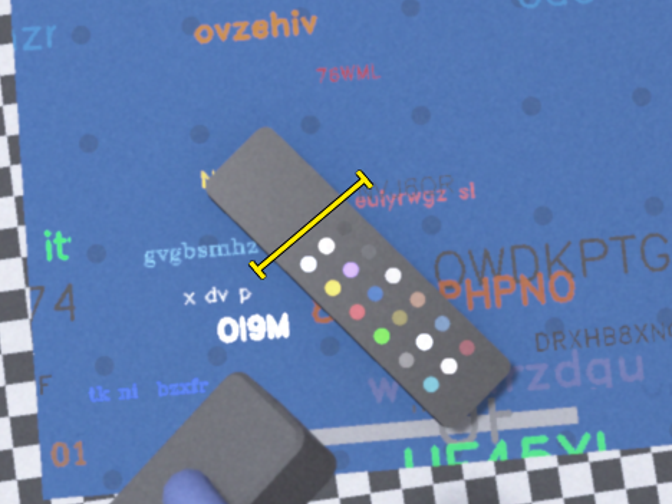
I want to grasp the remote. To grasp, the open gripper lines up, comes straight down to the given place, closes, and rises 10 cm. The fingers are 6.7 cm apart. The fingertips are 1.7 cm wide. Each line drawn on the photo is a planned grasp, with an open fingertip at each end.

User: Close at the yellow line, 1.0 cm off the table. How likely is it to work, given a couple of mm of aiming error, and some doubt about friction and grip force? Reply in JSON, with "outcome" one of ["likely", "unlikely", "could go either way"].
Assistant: {"outcome": "likely"}
